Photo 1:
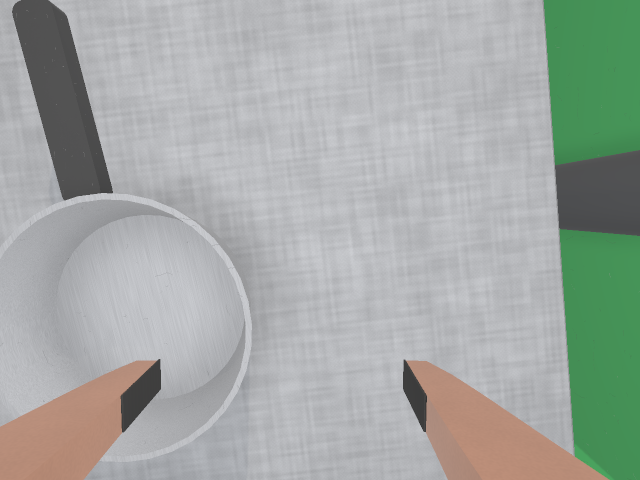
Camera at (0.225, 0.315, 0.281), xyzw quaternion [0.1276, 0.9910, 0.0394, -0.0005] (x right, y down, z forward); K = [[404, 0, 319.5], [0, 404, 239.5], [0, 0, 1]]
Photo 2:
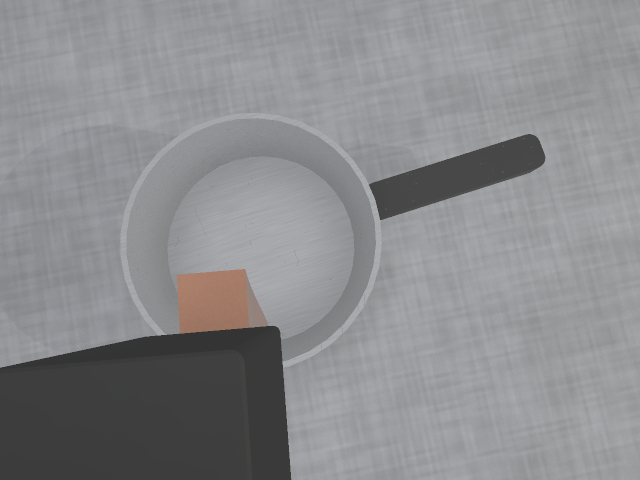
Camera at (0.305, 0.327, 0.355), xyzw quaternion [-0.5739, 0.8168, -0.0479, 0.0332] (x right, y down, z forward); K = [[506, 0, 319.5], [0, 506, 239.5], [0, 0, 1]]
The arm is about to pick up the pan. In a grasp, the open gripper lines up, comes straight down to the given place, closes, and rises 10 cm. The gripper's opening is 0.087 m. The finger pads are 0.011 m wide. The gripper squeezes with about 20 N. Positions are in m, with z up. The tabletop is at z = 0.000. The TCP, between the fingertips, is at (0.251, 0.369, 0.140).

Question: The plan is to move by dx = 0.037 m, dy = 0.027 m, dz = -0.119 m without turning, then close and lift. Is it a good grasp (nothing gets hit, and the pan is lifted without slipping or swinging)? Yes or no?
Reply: No

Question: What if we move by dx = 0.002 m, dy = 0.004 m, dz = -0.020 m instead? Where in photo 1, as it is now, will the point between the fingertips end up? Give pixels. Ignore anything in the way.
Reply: (283, 363)

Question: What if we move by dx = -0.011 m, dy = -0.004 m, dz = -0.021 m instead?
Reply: (308, 337)

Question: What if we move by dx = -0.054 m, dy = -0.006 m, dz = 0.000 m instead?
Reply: (424, 319)

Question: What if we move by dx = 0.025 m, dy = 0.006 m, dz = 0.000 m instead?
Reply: (218, 406)

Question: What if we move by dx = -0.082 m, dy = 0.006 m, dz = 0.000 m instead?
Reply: (507, 332)

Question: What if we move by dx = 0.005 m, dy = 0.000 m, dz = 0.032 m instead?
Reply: (255, 425)

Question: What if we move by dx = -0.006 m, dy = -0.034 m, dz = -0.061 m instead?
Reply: (285, 258)

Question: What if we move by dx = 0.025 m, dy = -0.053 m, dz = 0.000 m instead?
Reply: (172, 249)
